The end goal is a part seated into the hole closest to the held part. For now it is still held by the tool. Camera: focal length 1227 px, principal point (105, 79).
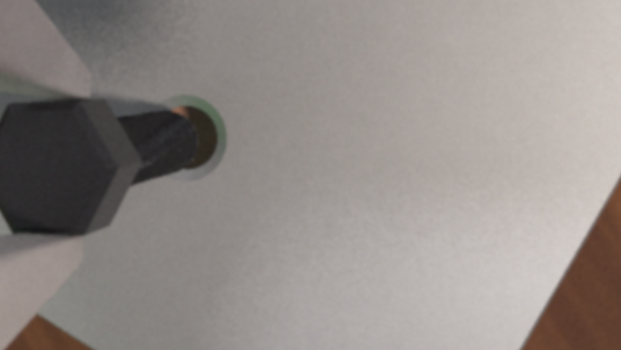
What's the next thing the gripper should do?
It's lined up and straight, so slide it straight in.

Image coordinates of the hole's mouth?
(184, 138)

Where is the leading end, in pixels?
(168, 141)

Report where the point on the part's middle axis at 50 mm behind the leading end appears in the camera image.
(48, 168)

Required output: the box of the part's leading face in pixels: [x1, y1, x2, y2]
[139, 110, 198, 171]

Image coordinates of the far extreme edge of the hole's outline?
(154, 144)

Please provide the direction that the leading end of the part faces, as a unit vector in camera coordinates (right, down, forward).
[0.33, -0.02, 0.94]

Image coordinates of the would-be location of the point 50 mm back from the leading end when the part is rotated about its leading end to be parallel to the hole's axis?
(49, 168)

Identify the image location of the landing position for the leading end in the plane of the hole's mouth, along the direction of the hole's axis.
(183, 138)
